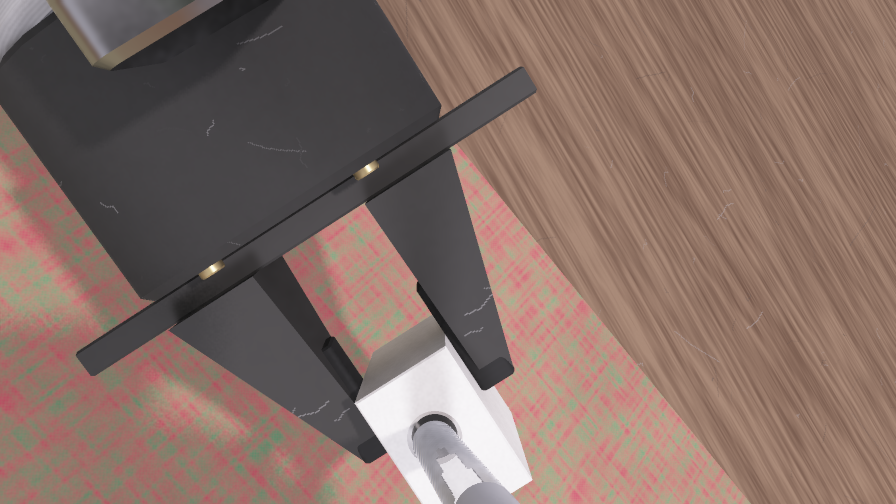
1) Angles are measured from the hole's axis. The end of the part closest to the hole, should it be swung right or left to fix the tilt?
It should be swung right.

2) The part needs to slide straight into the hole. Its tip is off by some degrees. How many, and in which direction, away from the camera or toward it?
8 degrees, away from the camera.
